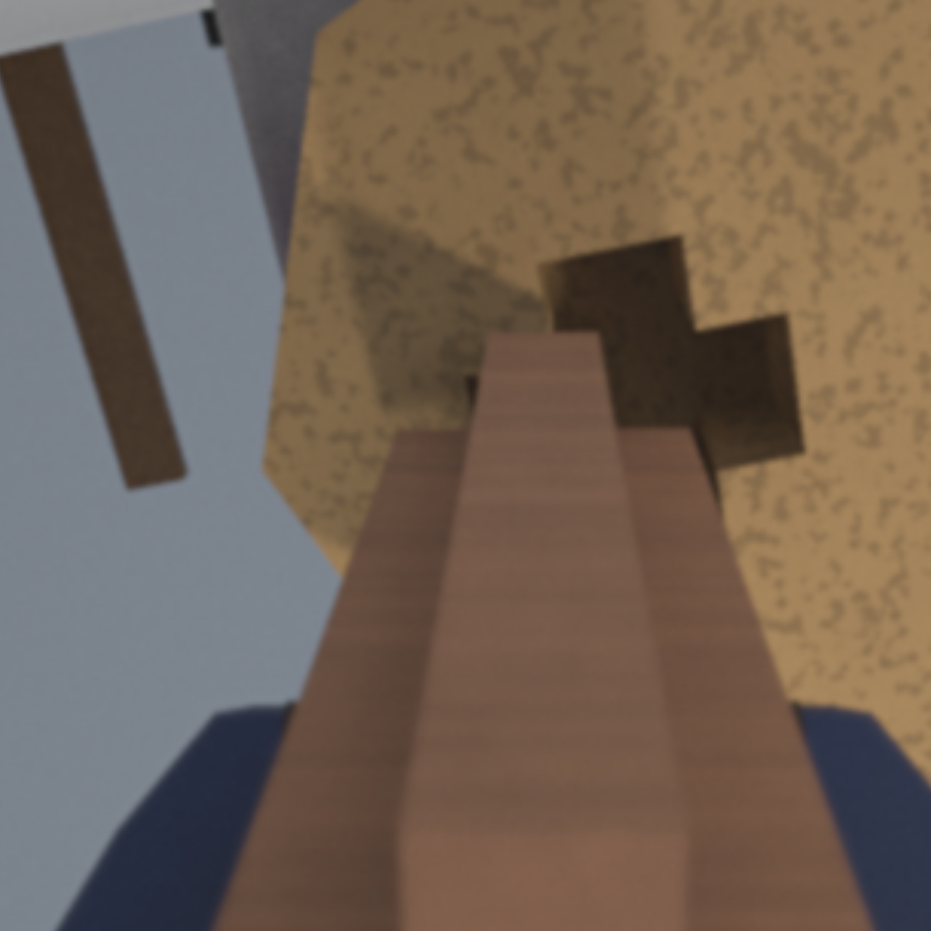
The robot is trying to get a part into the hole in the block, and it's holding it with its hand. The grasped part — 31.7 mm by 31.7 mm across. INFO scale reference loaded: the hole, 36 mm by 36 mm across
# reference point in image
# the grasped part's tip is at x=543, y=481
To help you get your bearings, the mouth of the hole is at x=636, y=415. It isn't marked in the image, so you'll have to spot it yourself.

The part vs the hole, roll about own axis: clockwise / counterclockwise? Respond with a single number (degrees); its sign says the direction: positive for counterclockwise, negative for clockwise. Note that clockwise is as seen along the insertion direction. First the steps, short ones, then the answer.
Across its leading end, its midline runs from x=399, y=481 to x=687, y=481
Matched to the hole, that would run from x=402, y=508 to x=685, y=454
So it's rolled about 11° clockwise
Answer: -11

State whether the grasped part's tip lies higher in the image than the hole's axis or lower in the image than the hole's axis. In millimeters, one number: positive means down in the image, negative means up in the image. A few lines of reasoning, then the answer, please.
Leading end at x=543, y=481, hole at x=636, y=415
Gap along the axis ≈ 5.1 mm
Pushed straight in, it lands at x=543, y=470
Its miss has a component of 54.6 px down in the image
Scale that way ≈ 8.93 px/mm
Offset = 54.6 / 8.93 = 6.1 mm
Answer: 6.1
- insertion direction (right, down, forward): [0.00, -0.44, 0.90]
